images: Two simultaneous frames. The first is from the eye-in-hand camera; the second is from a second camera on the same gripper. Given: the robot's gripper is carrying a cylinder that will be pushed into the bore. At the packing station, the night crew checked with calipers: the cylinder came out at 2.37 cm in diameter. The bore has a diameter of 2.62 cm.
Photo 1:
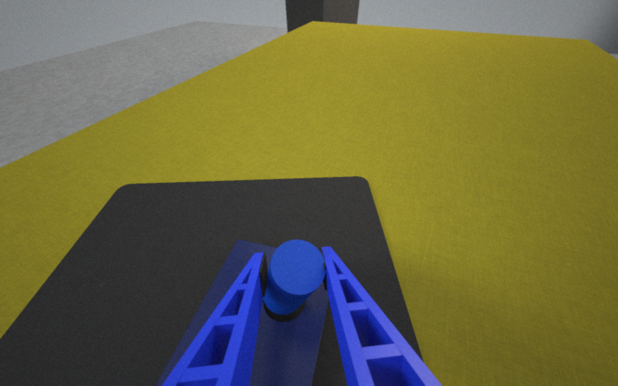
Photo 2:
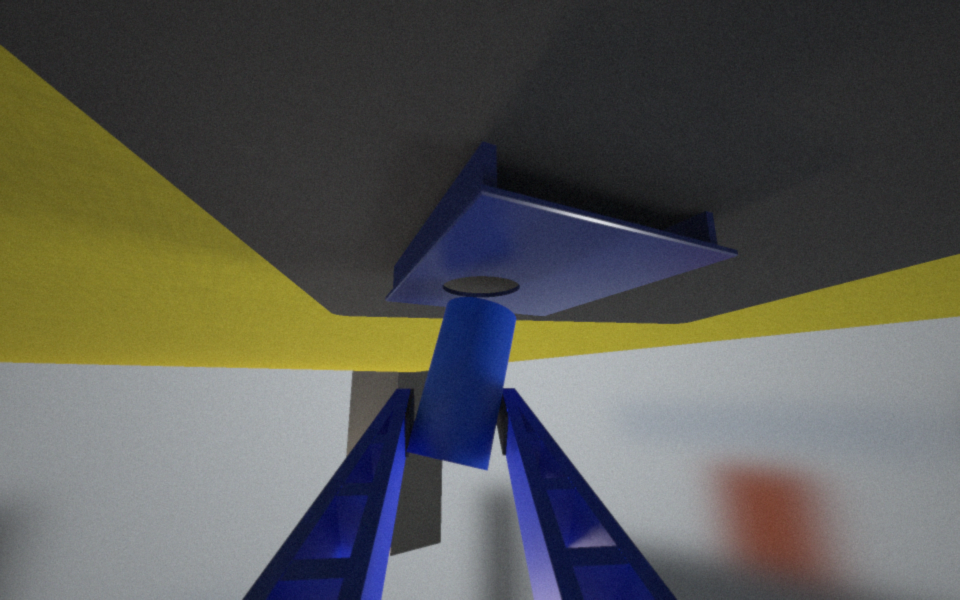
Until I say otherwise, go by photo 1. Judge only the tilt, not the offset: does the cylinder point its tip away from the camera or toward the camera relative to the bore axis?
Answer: away
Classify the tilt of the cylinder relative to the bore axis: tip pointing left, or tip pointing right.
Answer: left
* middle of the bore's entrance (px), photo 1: (284, 298)
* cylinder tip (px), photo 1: (283, 292)
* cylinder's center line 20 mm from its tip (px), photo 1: (288, 282)
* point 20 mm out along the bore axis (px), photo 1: (281, 284)
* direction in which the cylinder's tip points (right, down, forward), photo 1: [-0.23, 0.57, 0.79]
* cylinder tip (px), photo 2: (481, 313)
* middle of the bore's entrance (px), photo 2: (481, 287)
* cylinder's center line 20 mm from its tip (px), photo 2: (467, 371)
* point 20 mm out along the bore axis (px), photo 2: (481, 347)
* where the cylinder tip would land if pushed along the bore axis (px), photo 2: (481, 288)
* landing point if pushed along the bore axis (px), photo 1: (284, 298)
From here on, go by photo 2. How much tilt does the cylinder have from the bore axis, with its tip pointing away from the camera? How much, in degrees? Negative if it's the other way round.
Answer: +11
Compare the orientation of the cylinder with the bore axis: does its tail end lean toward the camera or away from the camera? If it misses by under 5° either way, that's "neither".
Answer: toward
